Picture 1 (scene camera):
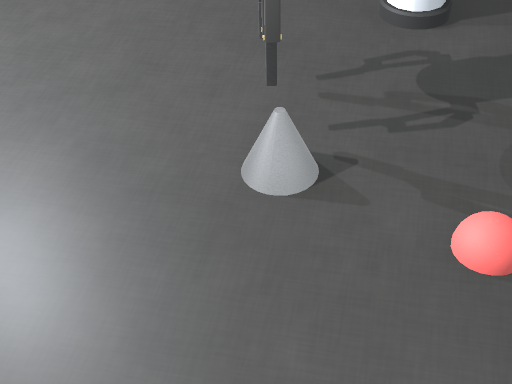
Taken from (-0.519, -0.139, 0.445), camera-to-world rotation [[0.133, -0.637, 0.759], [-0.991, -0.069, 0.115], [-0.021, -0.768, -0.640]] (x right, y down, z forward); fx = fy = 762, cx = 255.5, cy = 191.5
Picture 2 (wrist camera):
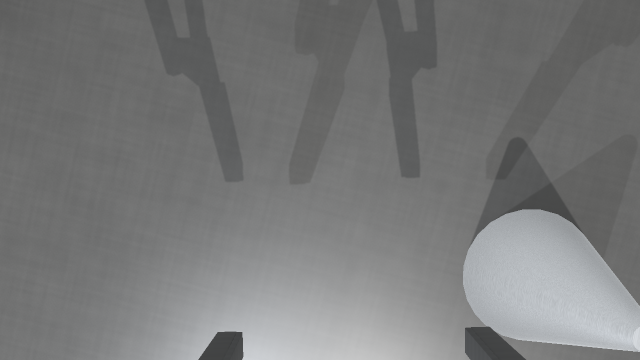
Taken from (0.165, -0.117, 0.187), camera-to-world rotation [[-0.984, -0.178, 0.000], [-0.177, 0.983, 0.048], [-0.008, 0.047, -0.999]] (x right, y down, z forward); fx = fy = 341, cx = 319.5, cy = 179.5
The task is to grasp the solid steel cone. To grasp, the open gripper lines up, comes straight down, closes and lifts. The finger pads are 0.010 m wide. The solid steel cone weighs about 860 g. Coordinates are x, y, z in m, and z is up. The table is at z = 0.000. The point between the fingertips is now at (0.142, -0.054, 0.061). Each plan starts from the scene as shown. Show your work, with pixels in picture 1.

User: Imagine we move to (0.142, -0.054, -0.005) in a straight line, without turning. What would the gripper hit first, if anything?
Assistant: Path of the gripper's tip: (267, 58) to (268, 114)
Height above the table: 0.061 m to -0.005 m
After 0.062 m, a finger hits the table at (275, 134).
Answer: The table

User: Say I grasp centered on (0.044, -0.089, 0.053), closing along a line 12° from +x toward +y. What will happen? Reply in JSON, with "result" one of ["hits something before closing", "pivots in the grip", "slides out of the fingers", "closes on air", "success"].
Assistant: Open fingertips: (288, 98) and (297, 151)
Their height above the table: 0.053 m
Way in: clear.
The fingers overlap it by 0.010 m from their tips.
They meet a corner or a slope.
That's too steep for friction to hold.
Answer: {"result": "slides out of the fingers"}

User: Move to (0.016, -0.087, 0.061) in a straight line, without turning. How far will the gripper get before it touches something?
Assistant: Path of the gripper's tip: (267, 58) to (288, 134)
Height above the table: 0.061 m to 0.061 m
After 0.043 m, a finger hits the solid steel cone at (278, 111).
Answer: About 0.043 m
